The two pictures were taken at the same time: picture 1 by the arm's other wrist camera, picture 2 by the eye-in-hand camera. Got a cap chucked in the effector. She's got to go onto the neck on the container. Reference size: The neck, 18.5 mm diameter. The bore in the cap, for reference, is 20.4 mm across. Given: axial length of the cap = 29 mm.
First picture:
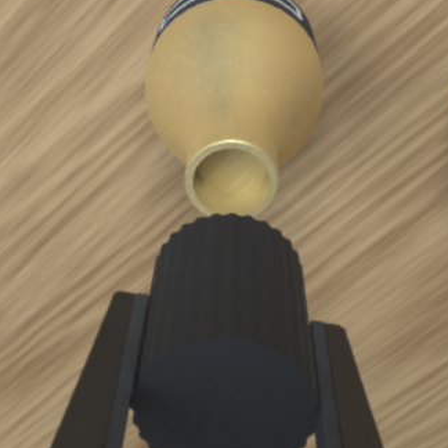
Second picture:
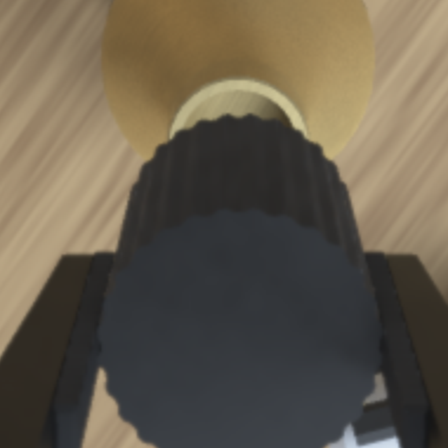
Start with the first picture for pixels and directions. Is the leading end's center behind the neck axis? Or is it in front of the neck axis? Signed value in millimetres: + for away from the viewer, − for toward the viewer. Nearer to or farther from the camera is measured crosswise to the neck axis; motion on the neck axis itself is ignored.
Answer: +0.8
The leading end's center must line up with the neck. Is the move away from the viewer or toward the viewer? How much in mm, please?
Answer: 0.8 mm toward
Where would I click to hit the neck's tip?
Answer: (231, 183)
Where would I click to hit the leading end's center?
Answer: (228, 276)
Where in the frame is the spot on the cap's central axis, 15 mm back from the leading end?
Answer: (226, 339)
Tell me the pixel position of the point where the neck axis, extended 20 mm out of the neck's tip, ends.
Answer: (230, 240)
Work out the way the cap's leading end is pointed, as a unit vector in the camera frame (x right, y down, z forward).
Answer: [0.03, -0.42, 0.91]
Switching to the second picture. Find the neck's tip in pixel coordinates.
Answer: (238, 147)
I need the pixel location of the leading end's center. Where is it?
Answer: (239, 223)
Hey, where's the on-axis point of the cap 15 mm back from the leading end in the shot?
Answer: (239, 280)
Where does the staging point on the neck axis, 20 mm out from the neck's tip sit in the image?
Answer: (238, 201)
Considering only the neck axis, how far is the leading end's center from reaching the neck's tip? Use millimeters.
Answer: 29.2 mm
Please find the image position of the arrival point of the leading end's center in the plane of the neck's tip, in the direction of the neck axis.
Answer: (238, 141)
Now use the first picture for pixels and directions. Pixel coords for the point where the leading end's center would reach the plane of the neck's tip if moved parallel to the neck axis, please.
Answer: (230, 186)
